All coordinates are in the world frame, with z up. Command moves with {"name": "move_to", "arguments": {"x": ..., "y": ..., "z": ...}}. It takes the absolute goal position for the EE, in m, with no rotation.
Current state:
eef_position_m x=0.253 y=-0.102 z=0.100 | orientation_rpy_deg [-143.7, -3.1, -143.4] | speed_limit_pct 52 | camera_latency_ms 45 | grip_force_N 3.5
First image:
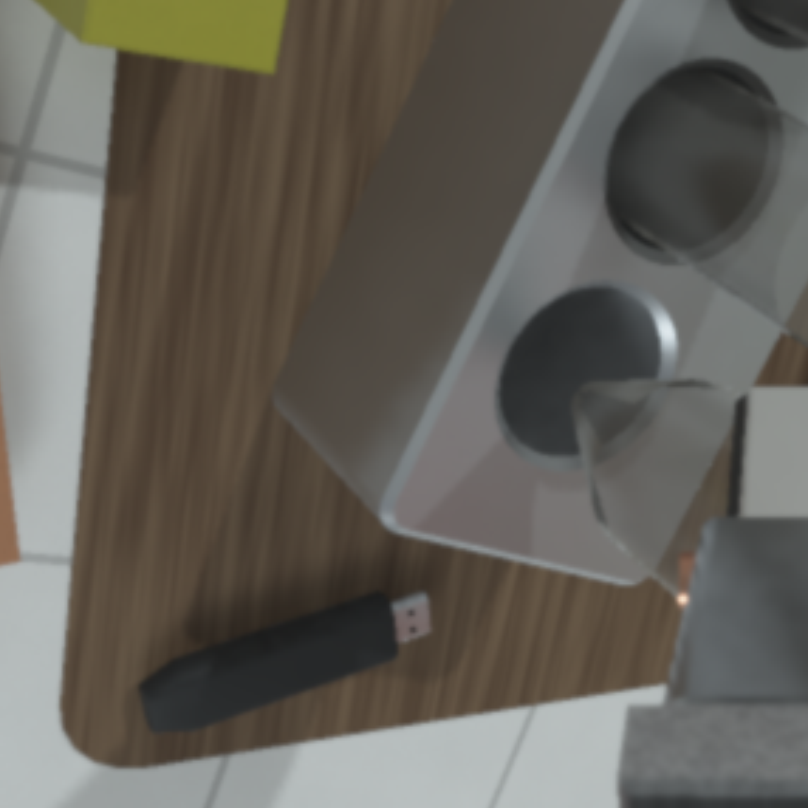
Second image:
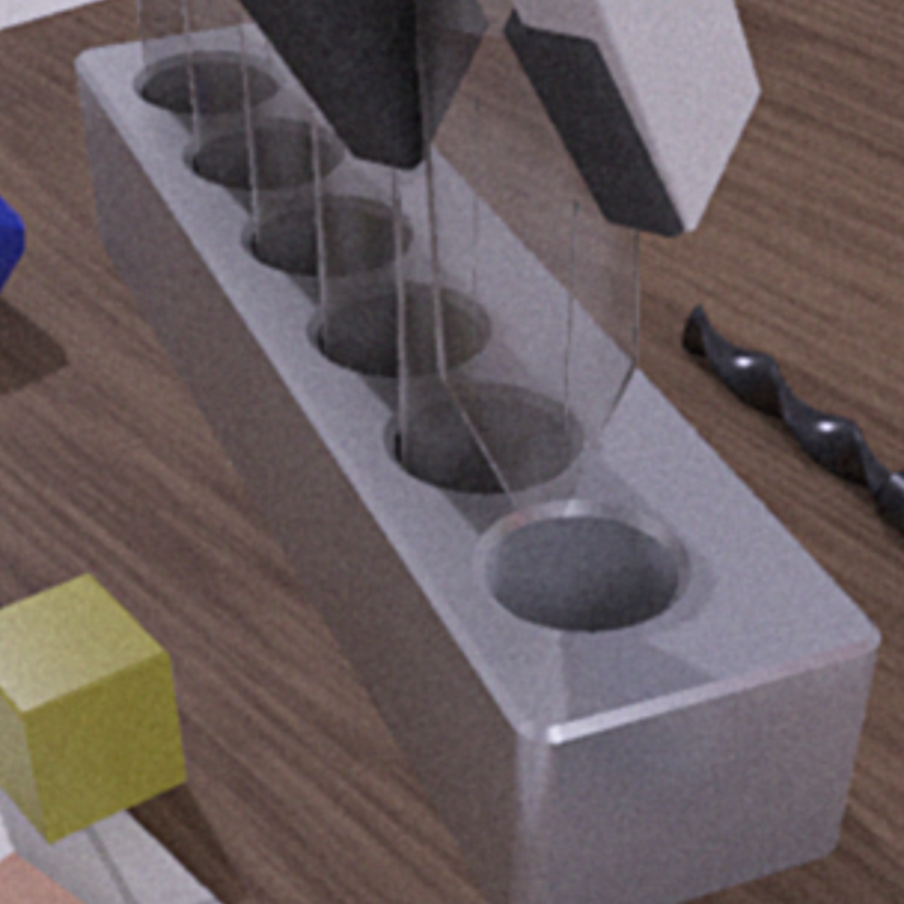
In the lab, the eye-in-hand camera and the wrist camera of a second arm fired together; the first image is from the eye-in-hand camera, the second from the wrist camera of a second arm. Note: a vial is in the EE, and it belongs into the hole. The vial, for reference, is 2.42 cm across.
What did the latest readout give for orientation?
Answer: [-143.7, -3.1, -143.4]
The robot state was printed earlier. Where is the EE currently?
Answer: x=0.253 y=-0.102 z=0.100
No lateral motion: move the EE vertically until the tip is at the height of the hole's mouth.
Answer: {"name": "move_to", "arguments": {"x": 0.253, "y": -0.102, "z": 0.089}}
